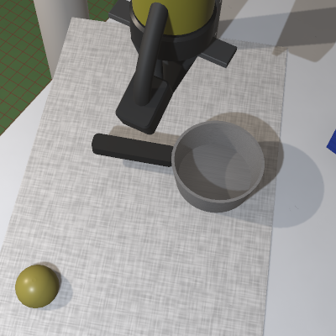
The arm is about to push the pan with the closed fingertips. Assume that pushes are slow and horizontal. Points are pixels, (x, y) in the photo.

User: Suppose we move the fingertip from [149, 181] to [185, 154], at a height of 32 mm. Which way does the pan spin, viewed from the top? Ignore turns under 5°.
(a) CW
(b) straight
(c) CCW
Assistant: a
